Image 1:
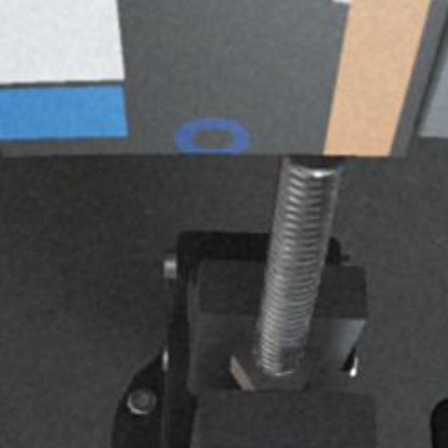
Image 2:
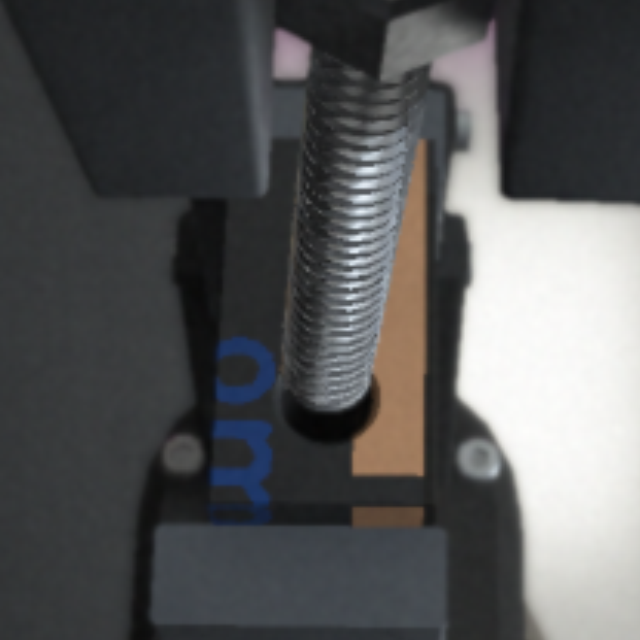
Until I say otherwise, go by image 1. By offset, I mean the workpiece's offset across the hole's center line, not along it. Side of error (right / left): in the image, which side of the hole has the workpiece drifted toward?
Right
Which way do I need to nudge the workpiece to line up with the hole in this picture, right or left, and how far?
Left, 2.7 mm
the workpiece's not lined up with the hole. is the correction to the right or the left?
to the left
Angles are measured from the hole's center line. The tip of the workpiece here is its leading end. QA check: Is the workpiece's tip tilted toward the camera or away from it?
The tip is tilted 5.1° away from the camera.
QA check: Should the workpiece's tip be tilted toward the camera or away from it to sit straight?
The tip should be tilted 5.1° toward the camera.
